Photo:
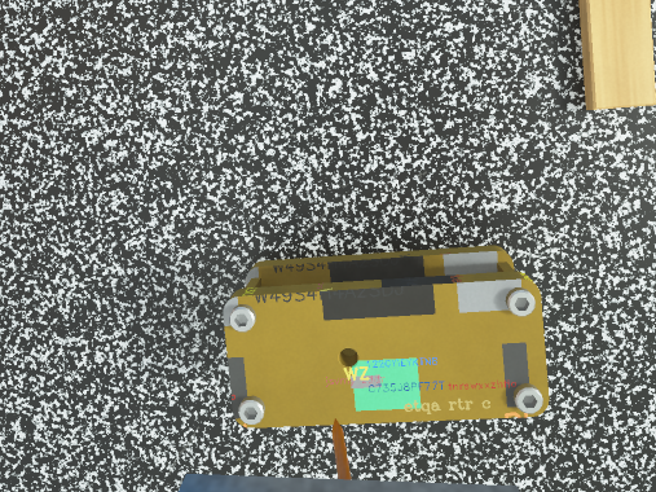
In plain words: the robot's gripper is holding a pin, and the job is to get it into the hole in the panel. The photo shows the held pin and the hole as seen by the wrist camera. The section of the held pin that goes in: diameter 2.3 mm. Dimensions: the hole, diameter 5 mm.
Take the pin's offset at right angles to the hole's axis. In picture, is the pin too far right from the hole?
No
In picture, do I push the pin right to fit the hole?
Yes
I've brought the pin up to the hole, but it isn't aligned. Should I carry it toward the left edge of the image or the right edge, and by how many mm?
The right edge, 2 mm
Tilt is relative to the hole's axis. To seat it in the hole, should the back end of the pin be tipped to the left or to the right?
left
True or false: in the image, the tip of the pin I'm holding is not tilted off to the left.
False
